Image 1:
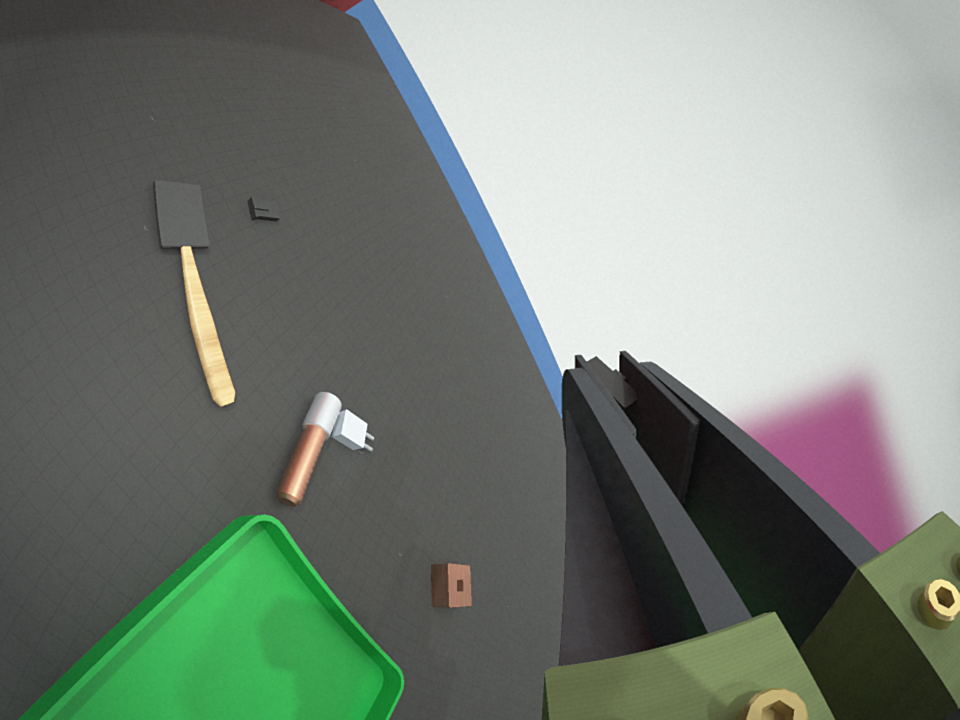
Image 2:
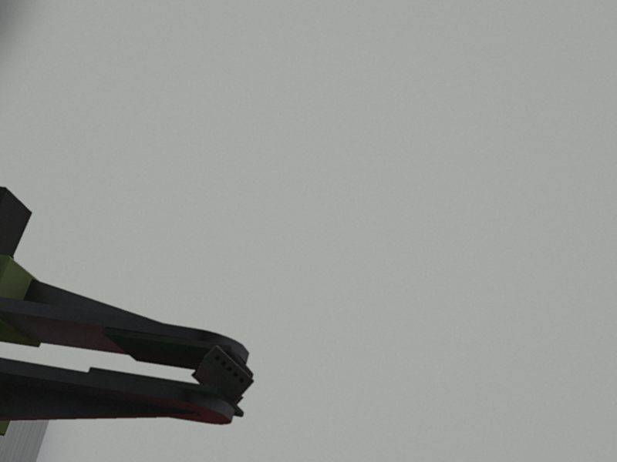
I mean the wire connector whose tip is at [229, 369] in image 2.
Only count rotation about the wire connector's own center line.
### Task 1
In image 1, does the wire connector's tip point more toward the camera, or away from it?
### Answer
away
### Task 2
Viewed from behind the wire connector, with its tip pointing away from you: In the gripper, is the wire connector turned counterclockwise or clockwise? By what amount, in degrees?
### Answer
counterclockwise, 28°
